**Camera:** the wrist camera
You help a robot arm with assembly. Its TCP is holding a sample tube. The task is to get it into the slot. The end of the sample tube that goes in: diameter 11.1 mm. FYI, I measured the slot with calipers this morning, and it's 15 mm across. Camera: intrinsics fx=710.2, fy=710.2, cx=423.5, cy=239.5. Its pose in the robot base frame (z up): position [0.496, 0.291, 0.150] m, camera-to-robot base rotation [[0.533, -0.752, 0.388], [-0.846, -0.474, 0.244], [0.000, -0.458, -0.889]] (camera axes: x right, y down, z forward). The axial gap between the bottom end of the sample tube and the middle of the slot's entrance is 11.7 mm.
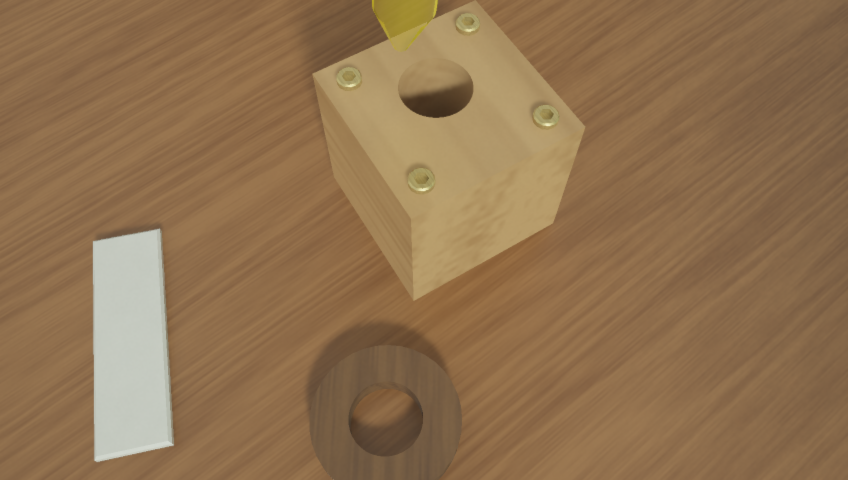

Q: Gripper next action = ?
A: Tilt the sample tube's top 5 deg to the left, pivoting on its tip. Move the sample tube 6.6 mm to the right. Then push it straight in.
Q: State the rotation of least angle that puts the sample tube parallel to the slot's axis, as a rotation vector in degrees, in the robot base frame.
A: [-5, -3, 0]
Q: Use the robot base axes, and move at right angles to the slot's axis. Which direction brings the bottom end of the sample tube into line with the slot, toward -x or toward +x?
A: +x
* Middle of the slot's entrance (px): (435, 87)
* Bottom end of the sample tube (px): (400, 45)
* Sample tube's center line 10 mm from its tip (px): (404, 5)
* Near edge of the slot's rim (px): (436, 117)
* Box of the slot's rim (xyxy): [398, 58, 473, 117]
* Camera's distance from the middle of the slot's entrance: 14.4 cm
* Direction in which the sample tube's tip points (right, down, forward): [-0.09, 0.46, 0.89]
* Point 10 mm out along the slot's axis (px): (436, 52)
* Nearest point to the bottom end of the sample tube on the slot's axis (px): (436, 46)
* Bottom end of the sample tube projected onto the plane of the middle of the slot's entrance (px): (402, 87)
